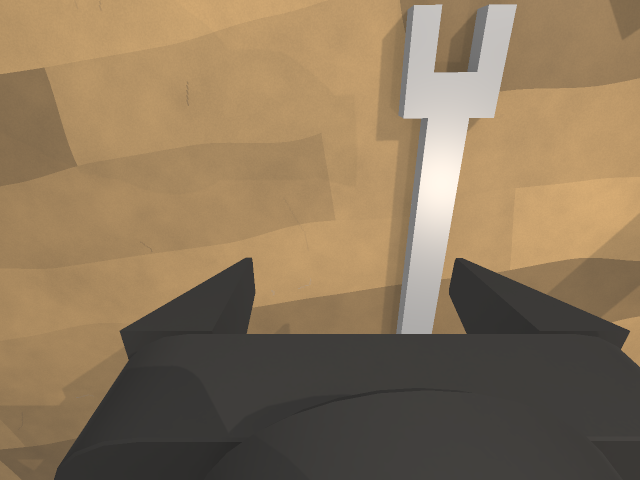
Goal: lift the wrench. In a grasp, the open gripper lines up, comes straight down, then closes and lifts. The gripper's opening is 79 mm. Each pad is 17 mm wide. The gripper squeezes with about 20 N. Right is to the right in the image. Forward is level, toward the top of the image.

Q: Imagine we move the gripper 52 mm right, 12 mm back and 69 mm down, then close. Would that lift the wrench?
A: Yes.
